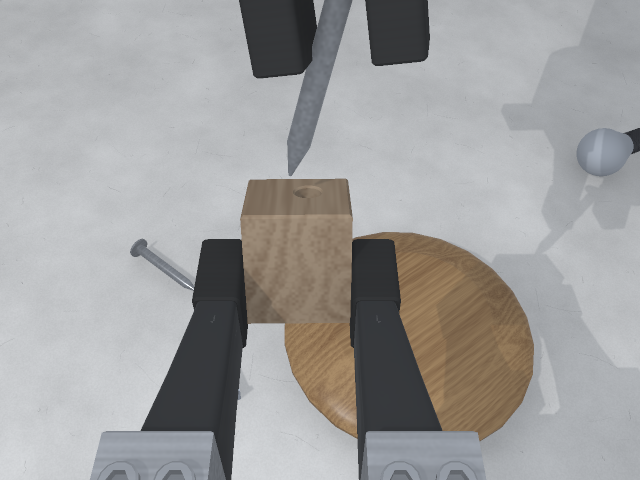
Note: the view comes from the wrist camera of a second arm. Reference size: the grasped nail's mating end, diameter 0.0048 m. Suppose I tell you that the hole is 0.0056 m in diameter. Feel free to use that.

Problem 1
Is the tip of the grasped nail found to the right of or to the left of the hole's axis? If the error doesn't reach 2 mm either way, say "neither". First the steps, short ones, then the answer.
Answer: Leading end at (290, 175), hole at (308, 191)
Gap along the axis ≈ 5.2 mm
Pushed straight in, it lands at (290, 198)
Its miss has a component of 17.6 px to the left
Scale that way ≈ 4.78 px/mm
Offset = 17.6 / 4.78 = 3.7 mm
=> left
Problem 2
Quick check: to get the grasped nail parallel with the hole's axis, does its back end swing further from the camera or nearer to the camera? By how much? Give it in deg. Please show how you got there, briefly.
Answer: If it were straight, the grasped nail would be seen about 67° from end-on
It's seen about 65° from end-on
Its back end leans 67 - 65 = 2° nearer to the camera, so its leading end points further from the camera
=> 2° further
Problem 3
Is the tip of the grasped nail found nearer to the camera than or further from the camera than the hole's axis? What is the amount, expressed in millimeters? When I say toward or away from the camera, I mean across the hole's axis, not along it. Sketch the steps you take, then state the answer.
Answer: Leading end at (290, 175), hole at (308, 191)
Gap along the axis ≈ 5.2 mm
Pushed straight in, it lands at (290, 198)
Its miss has a component of 6.7 px nearer to the camera
Scale that way ≈ 2.01 px/mm
Offset = 6.7 / 2.01 = 3.3 mm
=> 3.3 mm nearer
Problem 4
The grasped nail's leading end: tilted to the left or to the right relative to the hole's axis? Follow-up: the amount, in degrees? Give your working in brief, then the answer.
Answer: Leading end at (290, 175)
30 mm back along its center line: (330, 28)
If it were straight, that would be at (285, 20)
The difference has a component of 44.8 px to the right
At about 5.58 px/mm, that's 44.8 / 5.58 = 8.0 mm
Its back end leans asin(8.0 / 30) = 15° that way, so its leading end points to the left
=> 15° left
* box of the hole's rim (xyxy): [295, 186, 321, 197]
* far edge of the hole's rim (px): (307, 186)
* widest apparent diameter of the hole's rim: 26 px
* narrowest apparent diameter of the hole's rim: 11 px
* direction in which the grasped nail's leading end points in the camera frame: [-0.27, 0.82, 0.50]
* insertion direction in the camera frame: [0.00, 0.88, 0.48]
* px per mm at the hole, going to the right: 4.7
